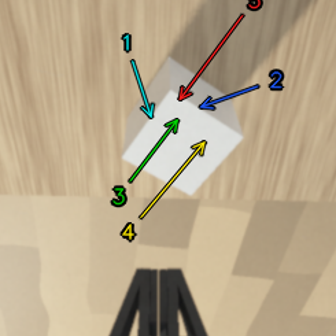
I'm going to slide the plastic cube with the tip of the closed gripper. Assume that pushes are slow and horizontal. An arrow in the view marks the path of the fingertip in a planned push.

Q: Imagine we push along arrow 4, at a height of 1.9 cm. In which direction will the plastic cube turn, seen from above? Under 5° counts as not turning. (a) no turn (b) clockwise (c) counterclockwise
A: c
